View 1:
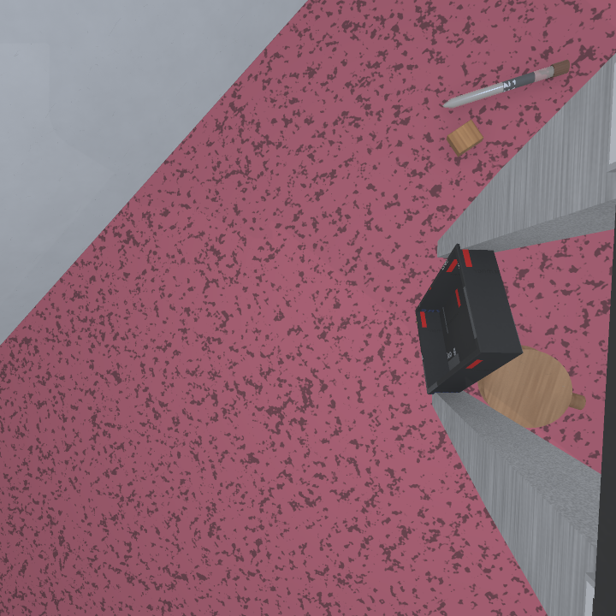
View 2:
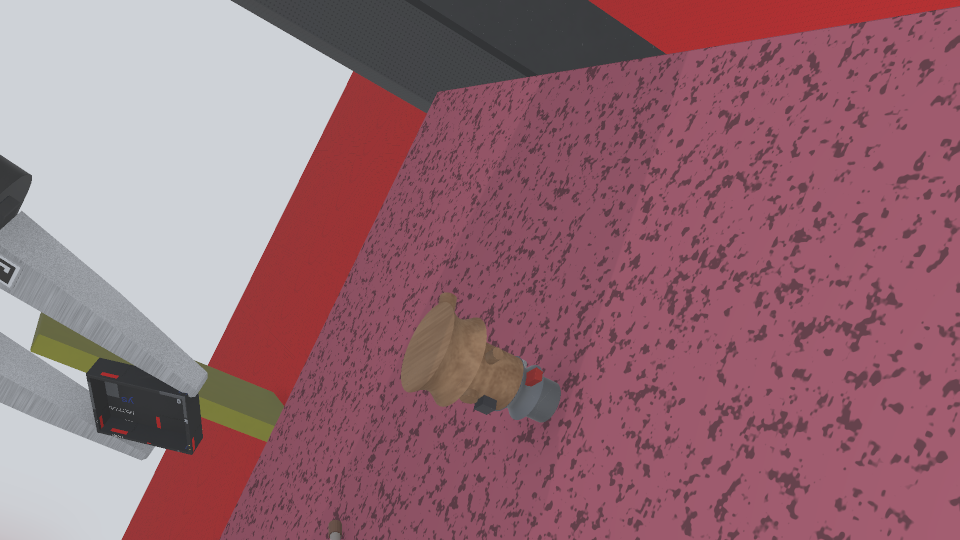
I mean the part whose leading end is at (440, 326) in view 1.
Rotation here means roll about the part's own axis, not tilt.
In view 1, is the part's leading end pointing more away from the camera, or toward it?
Toward

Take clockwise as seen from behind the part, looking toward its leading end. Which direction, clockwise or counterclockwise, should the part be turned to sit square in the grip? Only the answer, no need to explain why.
Counterclockwise
